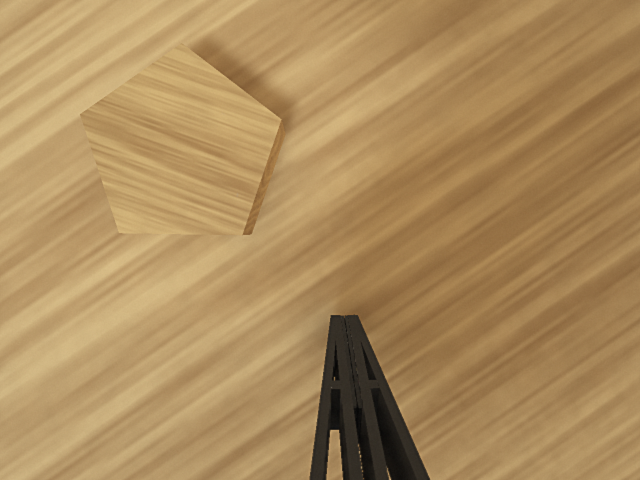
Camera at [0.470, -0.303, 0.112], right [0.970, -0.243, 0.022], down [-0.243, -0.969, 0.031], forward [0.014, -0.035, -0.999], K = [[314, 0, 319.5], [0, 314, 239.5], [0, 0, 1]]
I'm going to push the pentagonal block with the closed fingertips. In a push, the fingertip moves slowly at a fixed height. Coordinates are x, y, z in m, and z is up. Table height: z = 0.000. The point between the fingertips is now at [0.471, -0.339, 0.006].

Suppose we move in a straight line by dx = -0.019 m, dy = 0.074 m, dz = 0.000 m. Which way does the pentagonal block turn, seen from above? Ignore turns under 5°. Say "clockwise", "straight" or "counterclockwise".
counterclockwise

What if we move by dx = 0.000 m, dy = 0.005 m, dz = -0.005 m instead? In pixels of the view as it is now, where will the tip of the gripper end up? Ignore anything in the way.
[338, 314]
